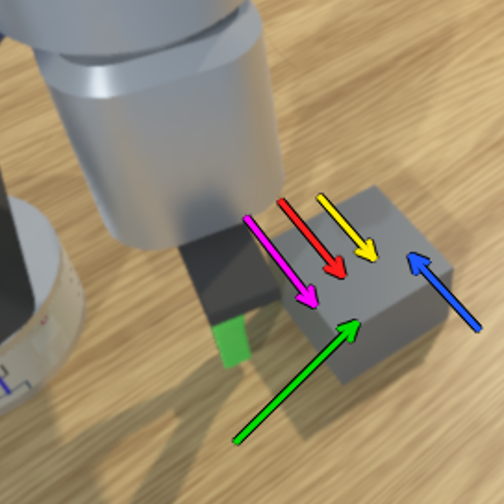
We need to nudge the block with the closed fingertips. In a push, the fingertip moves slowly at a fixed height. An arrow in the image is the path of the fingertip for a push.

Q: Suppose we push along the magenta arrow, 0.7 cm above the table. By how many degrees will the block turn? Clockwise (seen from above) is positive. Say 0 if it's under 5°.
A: -29

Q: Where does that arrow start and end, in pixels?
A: From [247, 218] to [314, 304]
